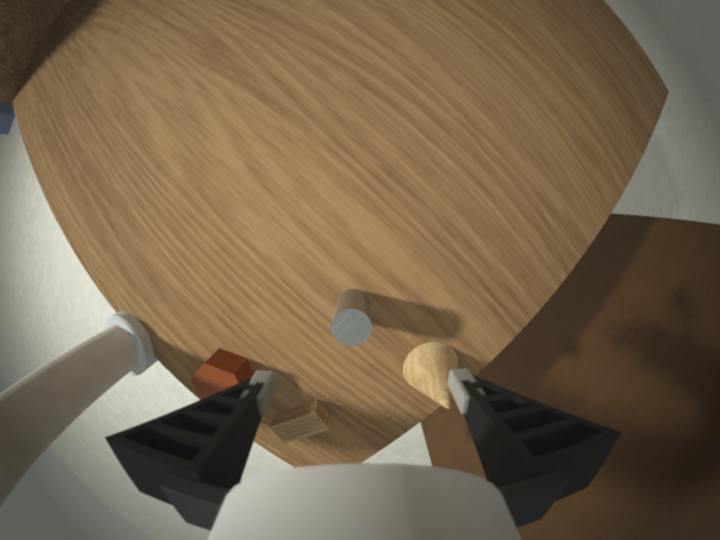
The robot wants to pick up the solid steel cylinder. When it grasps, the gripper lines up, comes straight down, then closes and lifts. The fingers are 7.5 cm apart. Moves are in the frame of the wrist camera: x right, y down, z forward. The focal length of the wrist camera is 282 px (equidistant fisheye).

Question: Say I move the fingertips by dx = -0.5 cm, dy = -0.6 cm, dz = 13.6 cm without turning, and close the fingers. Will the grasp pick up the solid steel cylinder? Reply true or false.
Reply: true

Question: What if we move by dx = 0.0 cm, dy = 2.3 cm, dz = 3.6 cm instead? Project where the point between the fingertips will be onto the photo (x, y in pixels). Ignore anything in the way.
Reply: (361, 393)

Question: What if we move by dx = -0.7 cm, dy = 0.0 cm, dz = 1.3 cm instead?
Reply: (348, 371)

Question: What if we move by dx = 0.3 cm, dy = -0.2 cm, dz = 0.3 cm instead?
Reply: (369, 374)

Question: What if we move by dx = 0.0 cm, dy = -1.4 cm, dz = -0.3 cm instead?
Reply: (362, 354)
